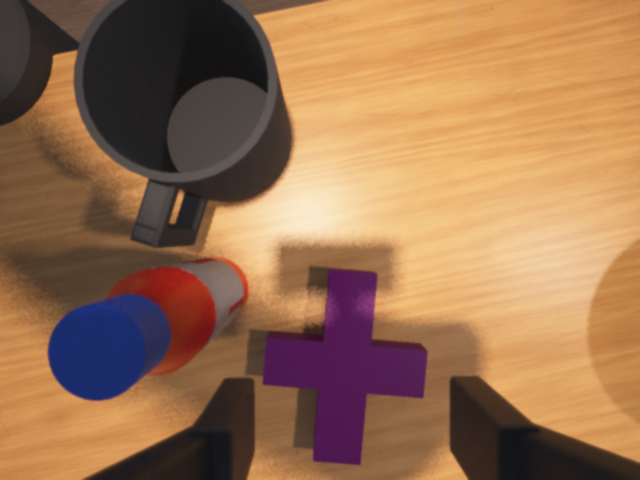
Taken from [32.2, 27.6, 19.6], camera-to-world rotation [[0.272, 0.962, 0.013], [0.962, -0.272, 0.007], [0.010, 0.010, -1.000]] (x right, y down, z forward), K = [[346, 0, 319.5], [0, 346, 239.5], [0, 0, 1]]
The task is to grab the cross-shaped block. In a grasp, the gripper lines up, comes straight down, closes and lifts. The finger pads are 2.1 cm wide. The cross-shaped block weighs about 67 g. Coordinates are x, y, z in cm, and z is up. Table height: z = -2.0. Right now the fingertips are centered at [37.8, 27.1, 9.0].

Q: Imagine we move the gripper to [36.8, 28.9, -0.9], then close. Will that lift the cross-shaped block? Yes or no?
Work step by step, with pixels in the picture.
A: Open fingertips: [308, 304] and [408, 303]
Their height above the table: 1.1 cm
Way in: clear.
The fingers overlap it by 0.4 cm from their tips.
Width at the pads: 3.0 cm
Once gripped, the pads press on it head-on.
Weight: about 67 g
Center of mass: [344, 363], 3.7 cm horizontally from the middle of where it's gripped
The pads can hold that.
Answer: Yes

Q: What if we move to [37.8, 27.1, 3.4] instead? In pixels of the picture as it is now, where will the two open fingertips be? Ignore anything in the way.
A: [276, 354] and [403, 353]

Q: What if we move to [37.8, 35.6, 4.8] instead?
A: [461, 311] and [599, 310]

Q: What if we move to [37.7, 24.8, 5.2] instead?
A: [217, 381] and [361, 380]

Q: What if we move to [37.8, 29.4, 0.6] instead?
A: [322, 325] and [431, 324]

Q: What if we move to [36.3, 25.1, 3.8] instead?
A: [223, 336] and [354, 335]

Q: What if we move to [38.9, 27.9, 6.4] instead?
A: [294, 400] and [450, 398]
